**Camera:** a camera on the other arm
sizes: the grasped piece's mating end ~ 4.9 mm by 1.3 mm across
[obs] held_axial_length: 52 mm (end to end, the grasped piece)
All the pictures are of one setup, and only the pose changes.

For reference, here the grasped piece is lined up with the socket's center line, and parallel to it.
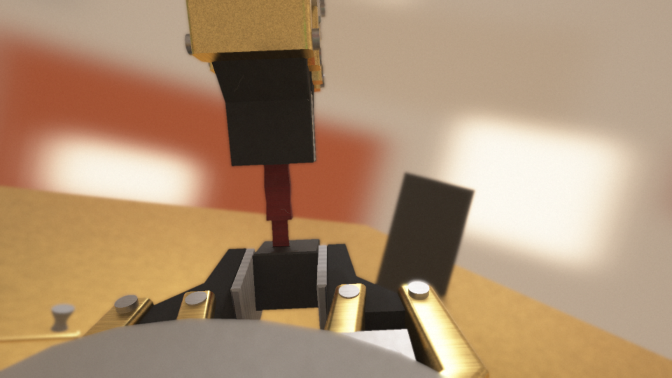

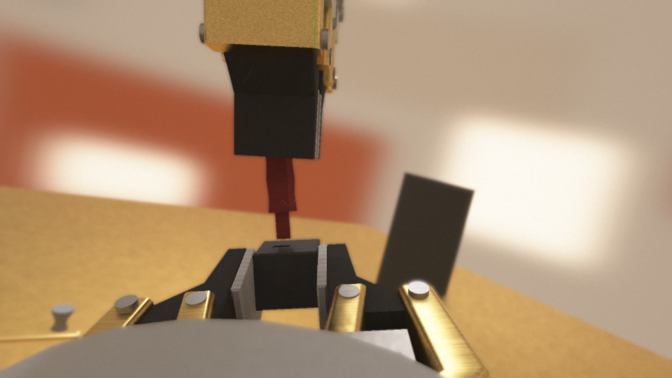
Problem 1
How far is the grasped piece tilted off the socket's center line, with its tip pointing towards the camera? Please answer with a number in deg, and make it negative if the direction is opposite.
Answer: +8
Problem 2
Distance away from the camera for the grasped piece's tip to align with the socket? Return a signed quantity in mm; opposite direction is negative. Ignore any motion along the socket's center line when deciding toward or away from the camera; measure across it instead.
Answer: +0.7
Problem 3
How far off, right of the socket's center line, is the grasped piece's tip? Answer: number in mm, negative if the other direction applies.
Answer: +1.1
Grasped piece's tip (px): (284, 239)
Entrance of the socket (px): (281, 246)
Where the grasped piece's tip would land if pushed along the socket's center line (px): (285, 246)
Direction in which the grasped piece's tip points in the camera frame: [0.08, 1.00, -0.05]

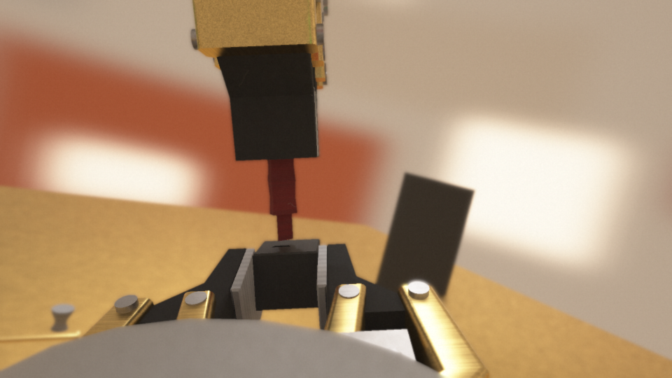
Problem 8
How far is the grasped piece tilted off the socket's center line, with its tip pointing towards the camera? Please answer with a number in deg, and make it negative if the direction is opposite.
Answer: 0
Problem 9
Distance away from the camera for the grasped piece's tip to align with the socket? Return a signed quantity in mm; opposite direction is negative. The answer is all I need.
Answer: -1.7
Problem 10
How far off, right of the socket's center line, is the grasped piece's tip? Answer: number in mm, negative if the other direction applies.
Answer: +1.2
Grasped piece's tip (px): (285, 239)
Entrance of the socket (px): (281, 246)
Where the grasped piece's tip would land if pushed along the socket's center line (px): (285, 244)
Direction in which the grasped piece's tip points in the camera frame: [0.04, 0.99, 0.09]

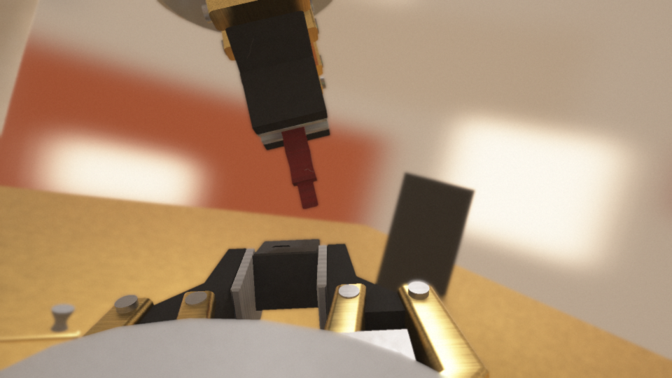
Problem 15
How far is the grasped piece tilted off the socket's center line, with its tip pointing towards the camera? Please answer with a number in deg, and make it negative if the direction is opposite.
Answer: +20
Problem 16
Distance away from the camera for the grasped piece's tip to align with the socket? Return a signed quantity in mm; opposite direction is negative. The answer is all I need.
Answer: +1.4
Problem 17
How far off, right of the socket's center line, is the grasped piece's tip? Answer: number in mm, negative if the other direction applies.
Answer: +9.2
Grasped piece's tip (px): (310, 207)
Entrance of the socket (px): (281, 246)
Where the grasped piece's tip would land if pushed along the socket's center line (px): (312, 245)
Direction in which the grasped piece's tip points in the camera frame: [0.23, 0.94, -0.23]

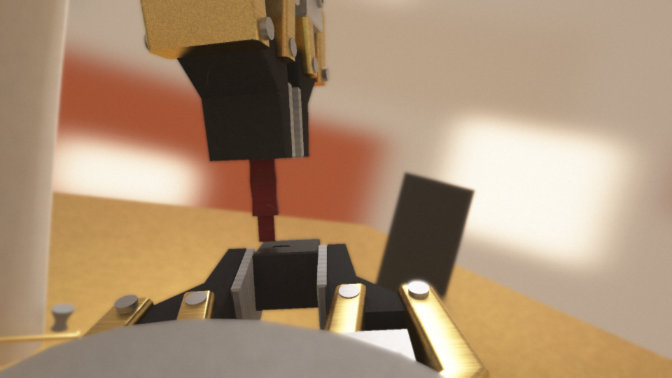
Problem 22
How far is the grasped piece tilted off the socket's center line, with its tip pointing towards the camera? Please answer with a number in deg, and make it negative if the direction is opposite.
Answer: 0
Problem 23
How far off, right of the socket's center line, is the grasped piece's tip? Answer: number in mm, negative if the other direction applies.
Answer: -3.9
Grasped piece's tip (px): (267, 241)
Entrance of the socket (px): (281, 246)
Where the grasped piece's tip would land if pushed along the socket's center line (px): (267, 246)
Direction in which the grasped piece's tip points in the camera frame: [0.05, 0.99, 0.10]

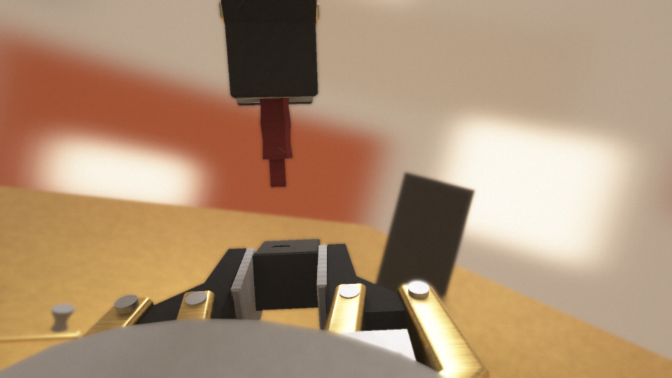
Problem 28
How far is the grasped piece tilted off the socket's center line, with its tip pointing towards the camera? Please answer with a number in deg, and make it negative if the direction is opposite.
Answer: 0
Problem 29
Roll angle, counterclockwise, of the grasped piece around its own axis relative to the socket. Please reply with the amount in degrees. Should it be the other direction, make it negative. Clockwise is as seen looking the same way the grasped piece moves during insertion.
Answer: -17
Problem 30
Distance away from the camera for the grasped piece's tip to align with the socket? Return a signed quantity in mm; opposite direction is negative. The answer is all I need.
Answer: +3.7
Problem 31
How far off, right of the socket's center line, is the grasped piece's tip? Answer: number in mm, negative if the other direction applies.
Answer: +0.4
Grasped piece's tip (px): (279, 187)
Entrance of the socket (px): (281, 246)
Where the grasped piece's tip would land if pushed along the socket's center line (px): (283, 249)
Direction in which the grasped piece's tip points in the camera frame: [0.04, 0.99, 0.09]

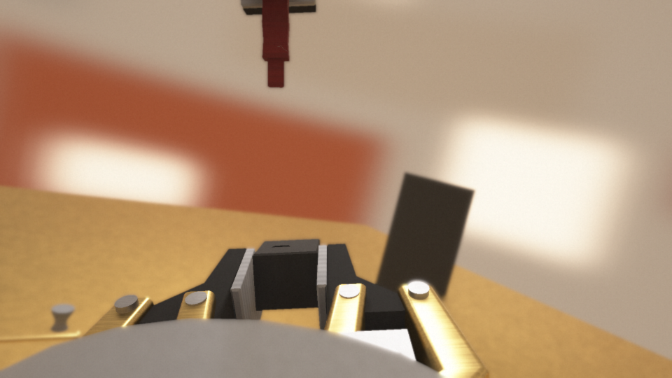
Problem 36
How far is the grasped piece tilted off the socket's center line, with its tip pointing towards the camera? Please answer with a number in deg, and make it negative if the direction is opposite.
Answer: +1
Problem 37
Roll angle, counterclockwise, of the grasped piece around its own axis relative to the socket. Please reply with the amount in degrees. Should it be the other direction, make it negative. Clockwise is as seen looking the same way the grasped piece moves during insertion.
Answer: 0
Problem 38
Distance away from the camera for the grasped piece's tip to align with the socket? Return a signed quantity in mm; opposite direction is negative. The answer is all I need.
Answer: -1.1
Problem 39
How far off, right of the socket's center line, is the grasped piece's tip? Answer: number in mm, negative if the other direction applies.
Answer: +1.2
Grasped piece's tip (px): (276, 87)
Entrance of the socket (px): (281, 246)
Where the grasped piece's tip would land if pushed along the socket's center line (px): (285, 245)
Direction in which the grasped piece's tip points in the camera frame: [0.00, 1.00, 0.07]

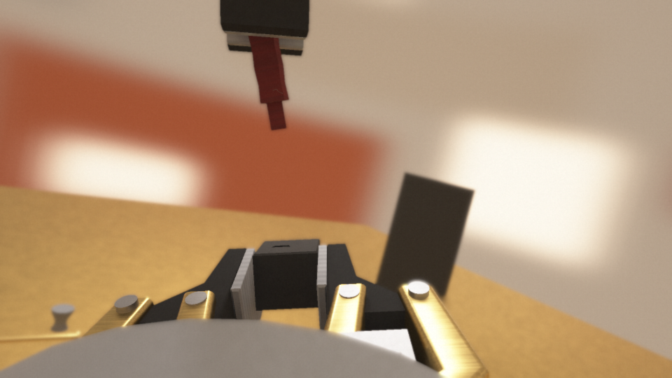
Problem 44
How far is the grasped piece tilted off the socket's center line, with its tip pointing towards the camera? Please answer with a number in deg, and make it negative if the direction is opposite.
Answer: -4
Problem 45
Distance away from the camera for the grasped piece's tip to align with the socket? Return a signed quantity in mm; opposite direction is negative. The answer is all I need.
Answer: -0.6
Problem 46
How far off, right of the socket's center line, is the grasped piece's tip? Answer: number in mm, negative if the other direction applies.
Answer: +1.4
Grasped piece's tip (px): (279, 129)
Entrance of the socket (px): (281, 246)
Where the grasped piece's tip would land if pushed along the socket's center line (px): (286, 245)
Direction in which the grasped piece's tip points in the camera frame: [0.15, 0.97, 0.17]
